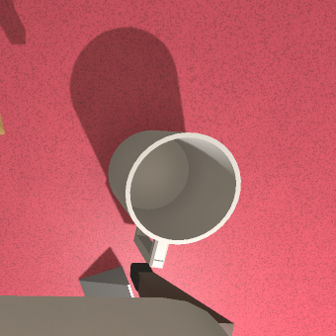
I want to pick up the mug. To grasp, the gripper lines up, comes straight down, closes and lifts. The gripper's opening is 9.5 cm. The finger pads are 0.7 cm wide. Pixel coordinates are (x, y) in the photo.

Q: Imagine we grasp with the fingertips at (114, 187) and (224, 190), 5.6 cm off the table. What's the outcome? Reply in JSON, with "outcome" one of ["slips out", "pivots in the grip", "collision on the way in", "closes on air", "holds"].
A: {"outcome": "holds"}
